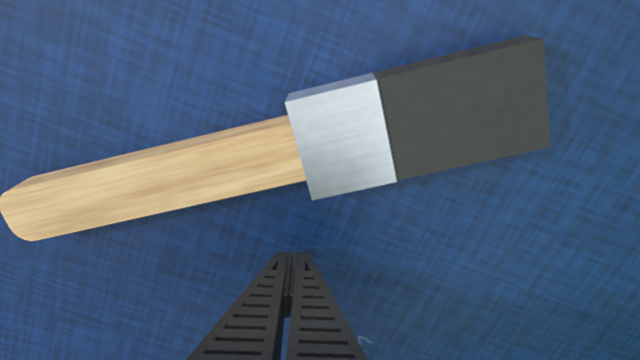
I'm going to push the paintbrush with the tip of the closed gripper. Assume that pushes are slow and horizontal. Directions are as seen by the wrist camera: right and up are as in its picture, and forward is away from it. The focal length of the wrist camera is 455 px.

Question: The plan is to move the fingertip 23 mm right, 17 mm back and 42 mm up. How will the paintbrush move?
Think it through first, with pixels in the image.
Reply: The push goes from [293, 263] to [367, 134].
In the image, it goes mostly up.
The center of mass is at [290, 148].
The push's line passes right of the center of mass.
Pushing up, right of the center of mass, turns it counterclockwise.
Answer: It slides, and turns counterclockwise by about 10° (seen from above).
